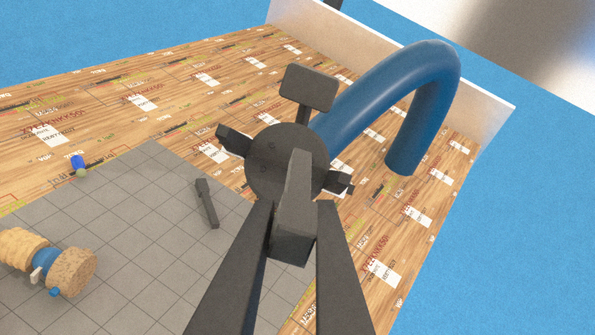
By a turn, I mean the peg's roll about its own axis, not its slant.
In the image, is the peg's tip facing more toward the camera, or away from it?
Away

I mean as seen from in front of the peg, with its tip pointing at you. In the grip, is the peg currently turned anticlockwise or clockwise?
Anticlockwise

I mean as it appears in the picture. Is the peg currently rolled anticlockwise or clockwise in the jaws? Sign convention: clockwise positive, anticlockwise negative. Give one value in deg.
+19.9

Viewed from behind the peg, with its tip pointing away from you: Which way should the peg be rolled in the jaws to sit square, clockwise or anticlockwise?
Anticlockwise
